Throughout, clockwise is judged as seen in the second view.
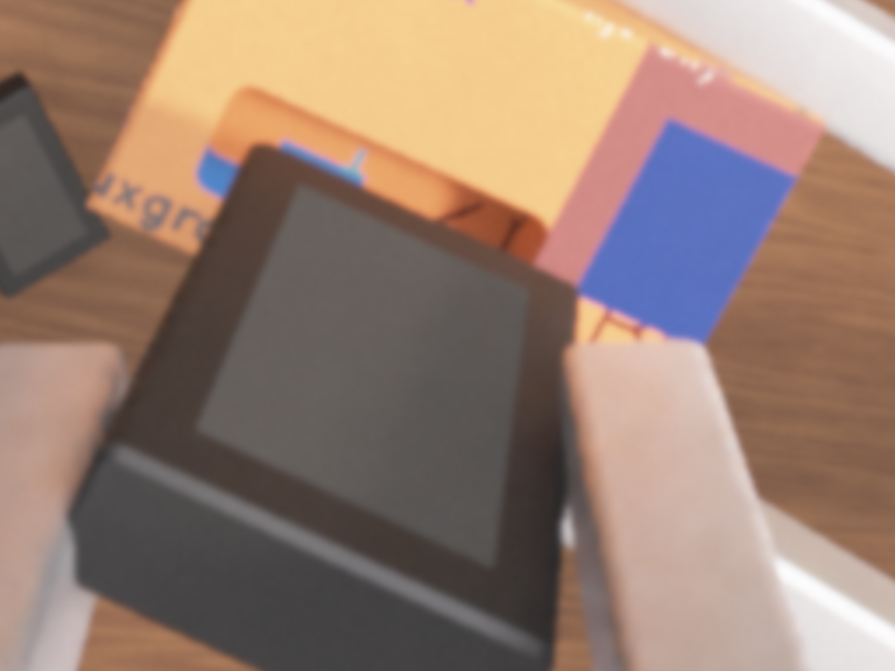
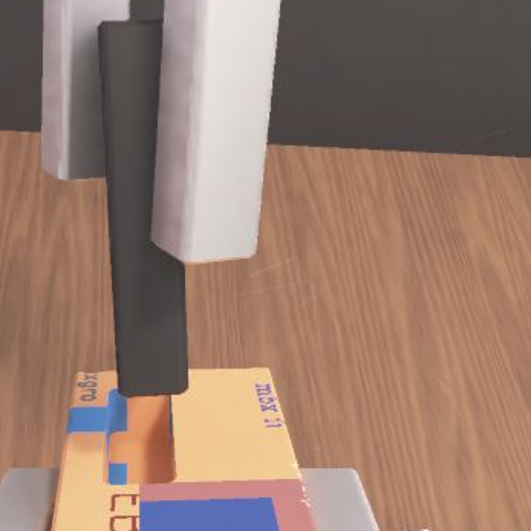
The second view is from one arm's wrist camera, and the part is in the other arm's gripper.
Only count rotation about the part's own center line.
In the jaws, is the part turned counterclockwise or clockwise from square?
Clockwise
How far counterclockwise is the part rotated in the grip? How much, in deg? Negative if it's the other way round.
-24
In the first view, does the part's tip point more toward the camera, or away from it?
Away
